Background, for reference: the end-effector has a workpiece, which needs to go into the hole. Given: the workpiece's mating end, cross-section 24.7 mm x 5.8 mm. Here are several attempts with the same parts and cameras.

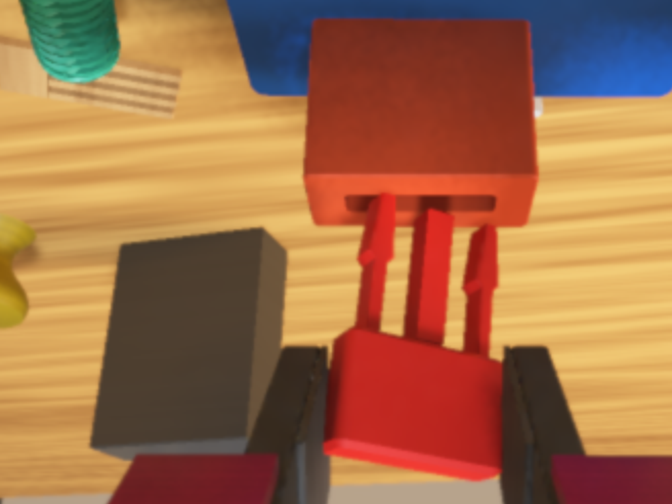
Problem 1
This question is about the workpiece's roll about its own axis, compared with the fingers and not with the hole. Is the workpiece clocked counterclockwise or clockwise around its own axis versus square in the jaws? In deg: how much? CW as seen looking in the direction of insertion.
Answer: 27° clockwise

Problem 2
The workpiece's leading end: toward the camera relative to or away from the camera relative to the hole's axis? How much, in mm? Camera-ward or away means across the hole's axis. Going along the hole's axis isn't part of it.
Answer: 2.5 mm away

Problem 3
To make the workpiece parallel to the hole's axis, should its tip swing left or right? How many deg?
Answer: 5° left

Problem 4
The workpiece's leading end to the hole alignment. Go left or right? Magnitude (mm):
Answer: 2.3 mm left

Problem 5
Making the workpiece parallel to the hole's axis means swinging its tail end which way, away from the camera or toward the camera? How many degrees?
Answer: 0°

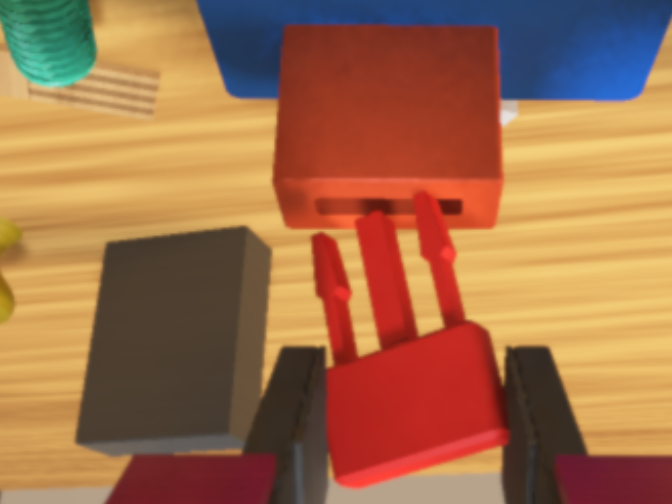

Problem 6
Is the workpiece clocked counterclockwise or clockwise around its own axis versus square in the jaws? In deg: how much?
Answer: 24° counterclockwise

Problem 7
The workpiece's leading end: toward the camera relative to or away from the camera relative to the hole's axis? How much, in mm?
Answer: 0.3 mm toward

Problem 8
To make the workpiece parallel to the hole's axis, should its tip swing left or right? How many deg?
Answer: 12° right

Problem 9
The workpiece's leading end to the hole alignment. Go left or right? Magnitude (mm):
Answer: 2.6 mm right

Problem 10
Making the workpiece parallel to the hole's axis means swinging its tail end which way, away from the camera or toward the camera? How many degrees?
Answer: 1° away

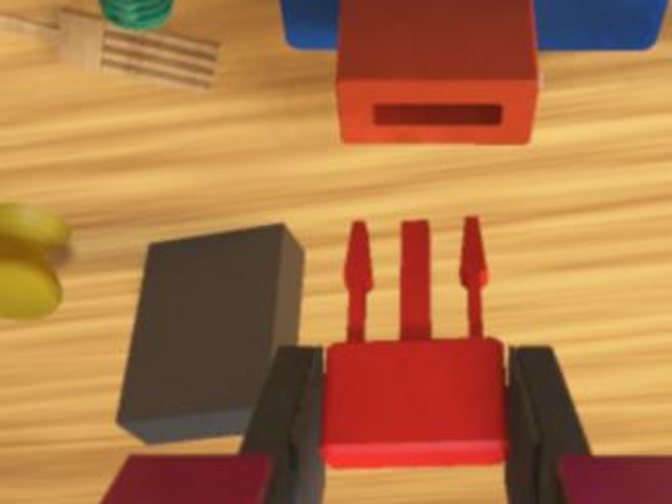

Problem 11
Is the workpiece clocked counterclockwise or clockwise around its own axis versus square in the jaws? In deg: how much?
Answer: 5° counterclockwise

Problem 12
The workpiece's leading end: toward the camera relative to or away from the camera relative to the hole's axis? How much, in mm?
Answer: 1.4 mm toward

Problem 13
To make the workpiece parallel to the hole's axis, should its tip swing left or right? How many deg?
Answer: 0°

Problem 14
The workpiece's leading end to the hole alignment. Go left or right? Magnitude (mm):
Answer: 3.9 mm right

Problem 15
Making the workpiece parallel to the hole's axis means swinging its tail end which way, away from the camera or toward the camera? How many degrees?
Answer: 1° away

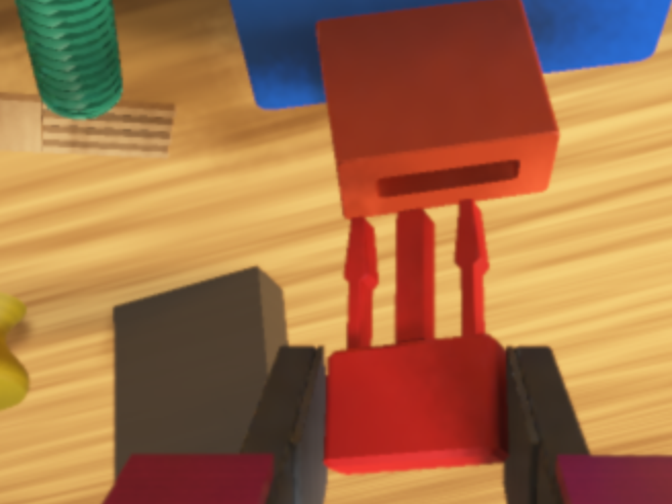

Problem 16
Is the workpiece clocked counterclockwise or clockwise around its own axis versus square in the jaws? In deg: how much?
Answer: 21° counterclockwise

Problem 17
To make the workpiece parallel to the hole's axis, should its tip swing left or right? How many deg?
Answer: 10° left

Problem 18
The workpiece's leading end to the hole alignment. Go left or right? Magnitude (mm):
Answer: 6.8 mm right

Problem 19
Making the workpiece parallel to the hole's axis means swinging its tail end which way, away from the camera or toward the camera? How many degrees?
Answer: 3° toward

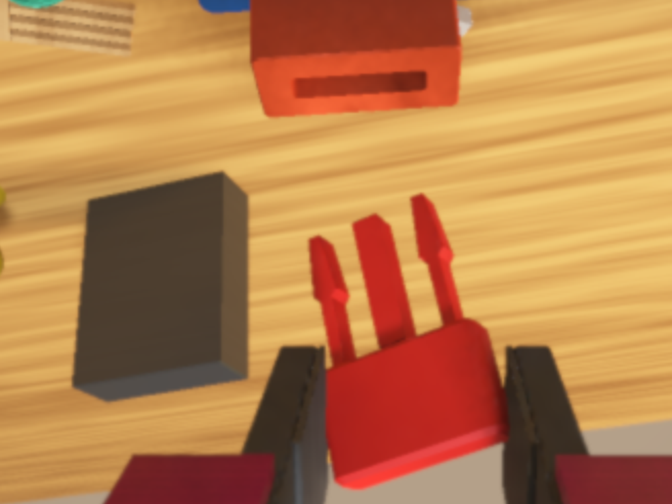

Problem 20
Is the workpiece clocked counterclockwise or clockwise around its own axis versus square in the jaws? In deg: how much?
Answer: 23° counterclockwise

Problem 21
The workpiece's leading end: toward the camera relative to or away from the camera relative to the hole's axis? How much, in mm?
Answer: 1.9 mm toward

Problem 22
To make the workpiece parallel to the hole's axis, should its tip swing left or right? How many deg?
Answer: 8° right

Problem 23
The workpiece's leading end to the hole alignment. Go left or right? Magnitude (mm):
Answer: 0.5 mm left

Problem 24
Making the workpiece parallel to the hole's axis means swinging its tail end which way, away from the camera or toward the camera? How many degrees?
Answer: 1° away

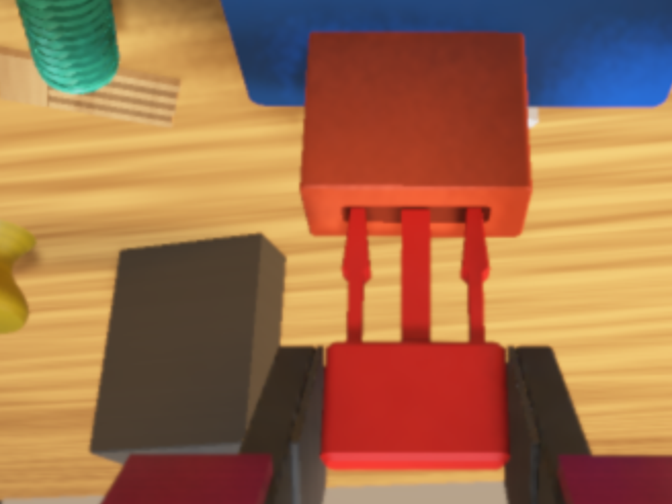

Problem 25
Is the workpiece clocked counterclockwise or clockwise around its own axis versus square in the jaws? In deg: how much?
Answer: 0°

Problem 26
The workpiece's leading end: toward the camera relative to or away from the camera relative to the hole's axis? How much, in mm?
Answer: 0.0 mm

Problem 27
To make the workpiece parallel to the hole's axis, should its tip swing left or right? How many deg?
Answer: 0°

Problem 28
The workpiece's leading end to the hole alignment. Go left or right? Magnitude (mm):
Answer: 0.0 mm

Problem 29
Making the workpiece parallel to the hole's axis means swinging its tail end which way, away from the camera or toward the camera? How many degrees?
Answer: 0°

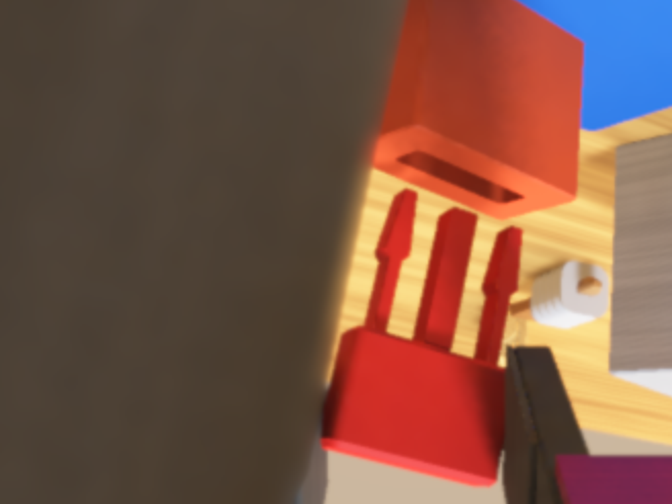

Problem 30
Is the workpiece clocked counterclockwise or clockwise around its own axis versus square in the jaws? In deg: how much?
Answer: 23° clockwise

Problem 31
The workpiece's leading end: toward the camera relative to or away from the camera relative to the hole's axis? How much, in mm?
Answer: 0.1 mm away

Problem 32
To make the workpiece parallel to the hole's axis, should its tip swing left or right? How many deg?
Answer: 6° left

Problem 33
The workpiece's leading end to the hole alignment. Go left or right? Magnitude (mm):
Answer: 0.1 mm right

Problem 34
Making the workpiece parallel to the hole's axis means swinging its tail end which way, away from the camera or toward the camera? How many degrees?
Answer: 1° away

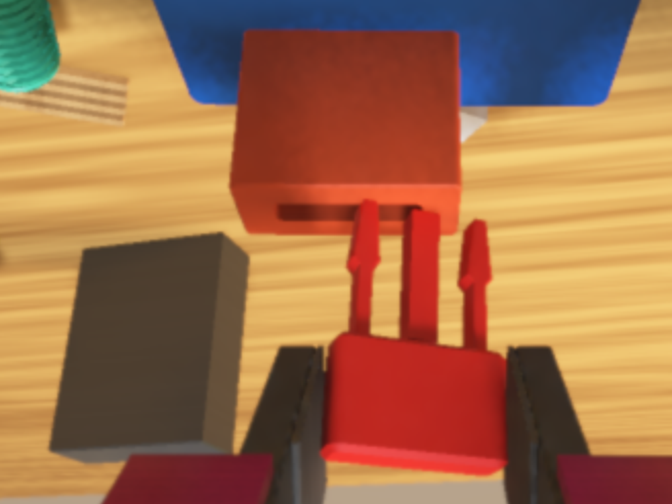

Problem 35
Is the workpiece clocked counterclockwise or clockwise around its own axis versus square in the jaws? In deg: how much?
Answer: 18° clockwise

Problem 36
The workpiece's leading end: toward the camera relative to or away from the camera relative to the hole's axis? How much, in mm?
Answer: 0.1 mm away

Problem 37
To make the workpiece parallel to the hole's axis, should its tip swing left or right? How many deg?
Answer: 1° left

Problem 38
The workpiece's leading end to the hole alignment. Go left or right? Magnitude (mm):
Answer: 12.6 mm left

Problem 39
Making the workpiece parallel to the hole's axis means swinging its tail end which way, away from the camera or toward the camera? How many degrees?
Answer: 1° away
